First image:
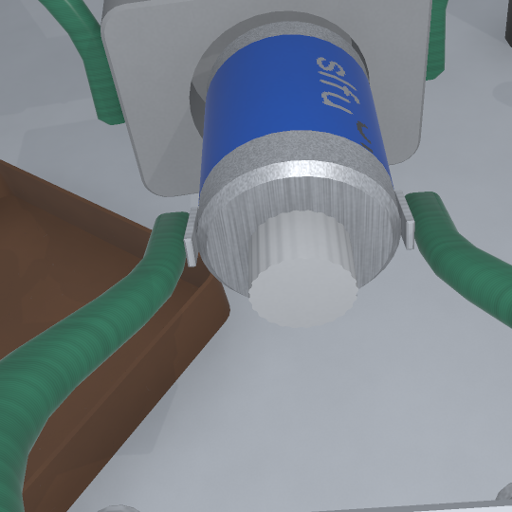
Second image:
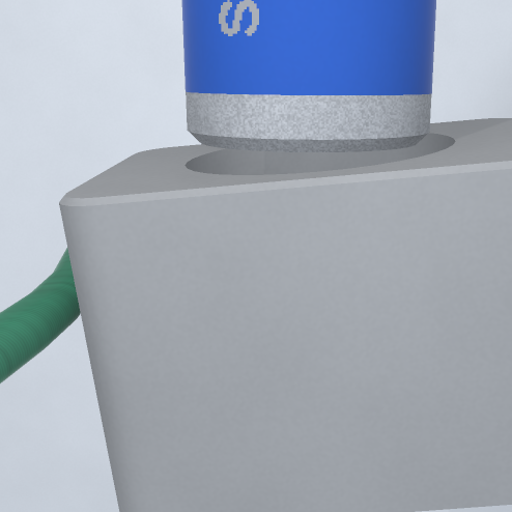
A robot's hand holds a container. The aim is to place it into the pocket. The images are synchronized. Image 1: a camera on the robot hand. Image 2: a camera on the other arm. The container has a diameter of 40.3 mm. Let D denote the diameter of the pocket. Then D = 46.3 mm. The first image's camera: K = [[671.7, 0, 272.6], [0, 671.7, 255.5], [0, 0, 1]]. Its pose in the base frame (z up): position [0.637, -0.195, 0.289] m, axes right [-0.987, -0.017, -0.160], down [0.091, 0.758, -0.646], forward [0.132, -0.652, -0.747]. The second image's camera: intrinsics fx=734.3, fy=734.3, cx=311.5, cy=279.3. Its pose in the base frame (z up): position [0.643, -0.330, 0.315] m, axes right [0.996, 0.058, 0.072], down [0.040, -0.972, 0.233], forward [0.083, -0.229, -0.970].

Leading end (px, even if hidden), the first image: (287, 92)
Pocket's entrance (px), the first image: (280, 98)
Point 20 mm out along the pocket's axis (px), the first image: (291, 143)
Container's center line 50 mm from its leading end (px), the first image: (298, 233)
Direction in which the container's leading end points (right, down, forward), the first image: [-0.03, -0.73, 0.68]
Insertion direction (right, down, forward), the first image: [-0.12, -0.69, 0.71]
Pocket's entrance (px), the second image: (319, 150)
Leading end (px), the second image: (308, 141)
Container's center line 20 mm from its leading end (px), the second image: (309, 16)
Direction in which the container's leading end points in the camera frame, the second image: [-0.01, 0.96, 0.27]
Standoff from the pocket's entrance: 2.0 mm
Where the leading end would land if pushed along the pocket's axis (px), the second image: (309, 153)
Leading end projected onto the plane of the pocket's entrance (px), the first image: (286, 88)

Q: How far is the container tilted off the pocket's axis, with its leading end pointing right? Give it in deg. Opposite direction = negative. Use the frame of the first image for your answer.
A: 6

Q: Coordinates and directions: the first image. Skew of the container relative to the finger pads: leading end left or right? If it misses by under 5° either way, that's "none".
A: none

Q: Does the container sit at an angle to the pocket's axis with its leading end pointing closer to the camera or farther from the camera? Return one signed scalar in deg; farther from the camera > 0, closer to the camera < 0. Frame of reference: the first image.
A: -1

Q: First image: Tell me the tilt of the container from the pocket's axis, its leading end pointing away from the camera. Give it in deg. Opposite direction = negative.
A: -1

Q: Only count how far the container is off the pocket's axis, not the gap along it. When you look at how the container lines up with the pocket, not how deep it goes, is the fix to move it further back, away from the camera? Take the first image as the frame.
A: Yes

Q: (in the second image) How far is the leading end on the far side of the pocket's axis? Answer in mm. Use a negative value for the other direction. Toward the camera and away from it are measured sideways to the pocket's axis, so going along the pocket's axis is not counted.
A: -2.7

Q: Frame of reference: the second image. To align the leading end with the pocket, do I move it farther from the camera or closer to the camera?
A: Farther
